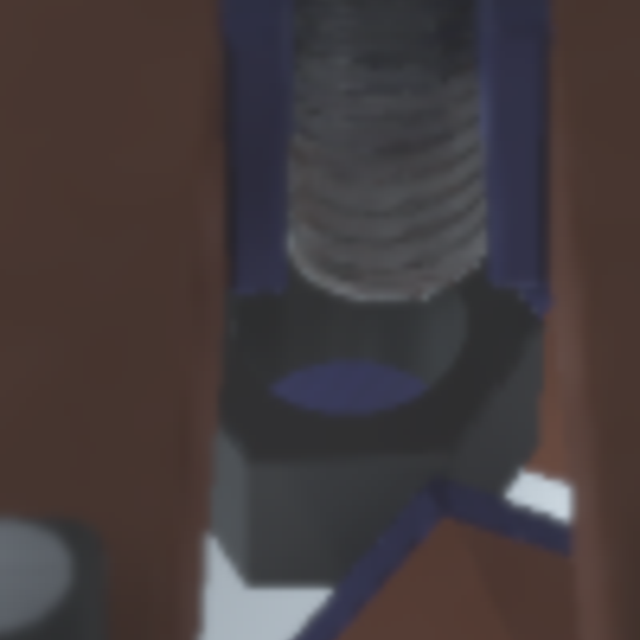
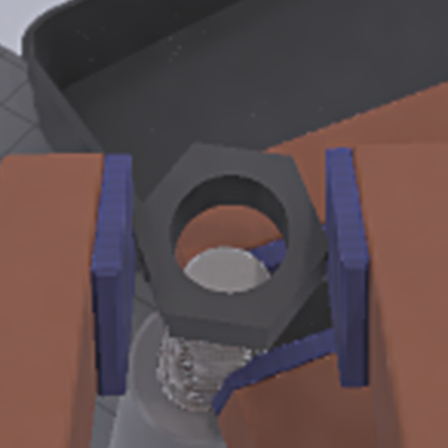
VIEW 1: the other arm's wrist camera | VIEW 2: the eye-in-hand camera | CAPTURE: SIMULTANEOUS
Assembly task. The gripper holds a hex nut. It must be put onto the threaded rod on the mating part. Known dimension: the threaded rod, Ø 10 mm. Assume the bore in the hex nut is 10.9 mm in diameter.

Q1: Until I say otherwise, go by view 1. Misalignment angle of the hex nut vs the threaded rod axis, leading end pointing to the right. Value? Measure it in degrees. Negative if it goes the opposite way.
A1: +1.2

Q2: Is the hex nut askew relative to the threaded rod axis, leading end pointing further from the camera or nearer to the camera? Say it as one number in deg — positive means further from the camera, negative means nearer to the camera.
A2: -6.6

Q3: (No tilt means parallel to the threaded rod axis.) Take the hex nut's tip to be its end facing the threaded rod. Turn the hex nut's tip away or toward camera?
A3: away
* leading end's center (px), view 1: [350, 322]
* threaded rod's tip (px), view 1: [389, 236]
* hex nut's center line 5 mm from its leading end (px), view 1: [349, 397]
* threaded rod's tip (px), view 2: [226, 294]
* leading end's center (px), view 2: [230, 260]
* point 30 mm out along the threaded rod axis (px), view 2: [265, 184]
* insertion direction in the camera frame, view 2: [-0.14, 0.53, 0.83]
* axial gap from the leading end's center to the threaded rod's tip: 4.4 mm
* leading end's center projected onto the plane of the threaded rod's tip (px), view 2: [225, 274]
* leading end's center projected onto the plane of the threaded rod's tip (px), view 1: [349, 246]
